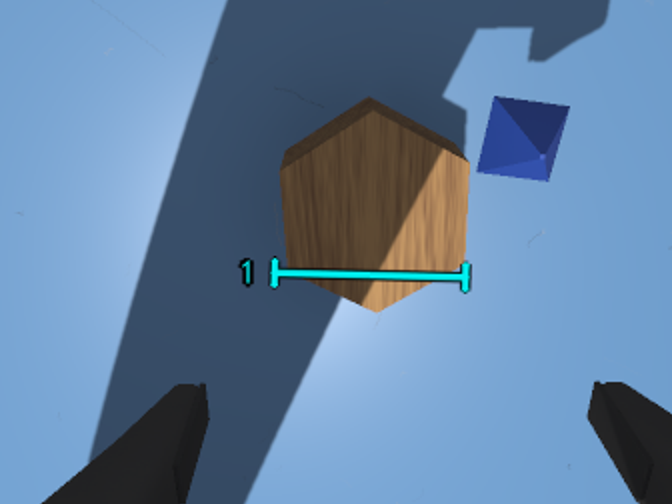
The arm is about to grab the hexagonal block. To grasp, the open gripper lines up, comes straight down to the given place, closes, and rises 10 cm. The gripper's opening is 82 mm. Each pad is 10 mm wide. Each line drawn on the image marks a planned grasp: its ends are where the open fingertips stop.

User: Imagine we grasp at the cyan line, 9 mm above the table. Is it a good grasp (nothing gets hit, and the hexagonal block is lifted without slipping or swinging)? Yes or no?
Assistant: No
